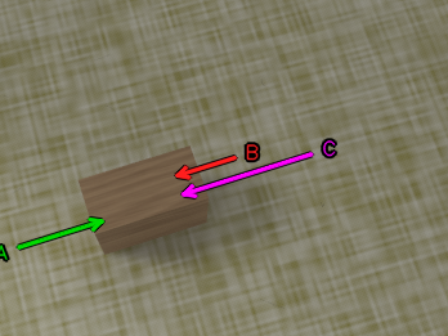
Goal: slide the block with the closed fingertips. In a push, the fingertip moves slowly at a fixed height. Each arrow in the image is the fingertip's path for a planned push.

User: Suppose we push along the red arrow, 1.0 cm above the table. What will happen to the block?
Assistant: It slides, and turns counterclockwise by about 15° (seen from above).

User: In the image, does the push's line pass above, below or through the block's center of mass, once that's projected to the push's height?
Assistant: Above it

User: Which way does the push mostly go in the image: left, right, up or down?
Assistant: left

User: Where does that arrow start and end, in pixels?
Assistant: From (234, 157) to (177, 175)
